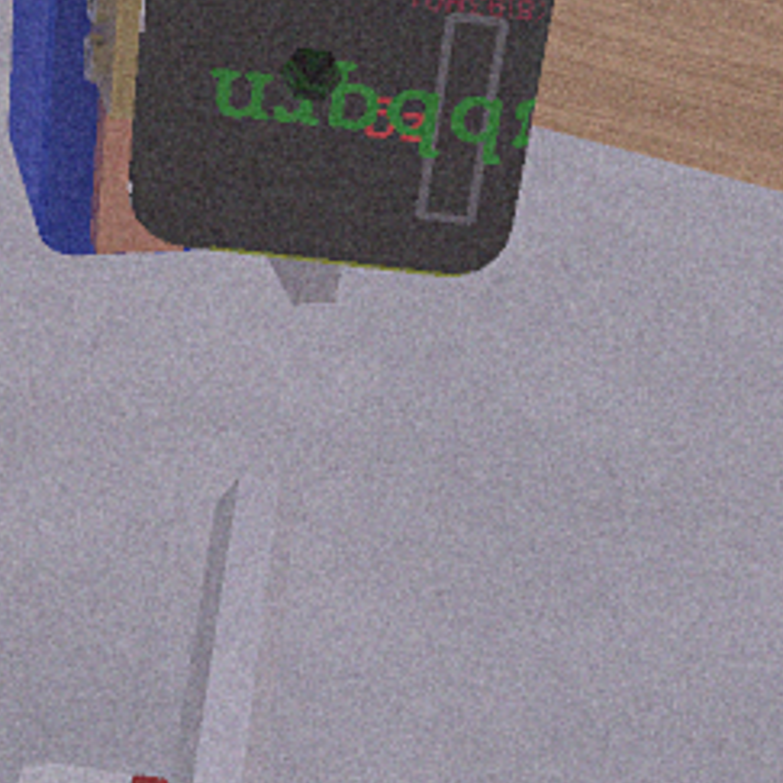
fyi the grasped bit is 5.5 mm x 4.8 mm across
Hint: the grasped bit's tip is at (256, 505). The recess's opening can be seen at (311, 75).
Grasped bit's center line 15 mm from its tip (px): (237, 641)
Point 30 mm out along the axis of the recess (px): (289, 233)
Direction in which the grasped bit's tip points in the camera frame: [0.16, -0.57, 0.81]
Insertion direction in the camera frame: [0.16, -0.57, 0.81]

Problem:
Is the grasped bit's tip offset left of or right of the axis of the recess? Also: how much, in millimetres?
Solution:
Right, 0.2 mm

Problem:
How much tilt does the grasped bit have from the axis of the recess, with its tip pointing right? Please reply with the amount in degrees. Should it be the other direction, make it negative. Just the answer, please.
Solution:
0

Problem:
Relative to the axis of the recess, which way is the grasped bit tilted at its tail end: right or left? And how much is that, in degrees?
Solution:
0°

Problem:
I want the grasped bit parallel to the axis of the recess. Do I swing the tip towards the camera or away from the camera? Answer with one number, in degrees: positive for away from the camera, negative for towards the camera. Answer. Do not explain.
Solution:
0
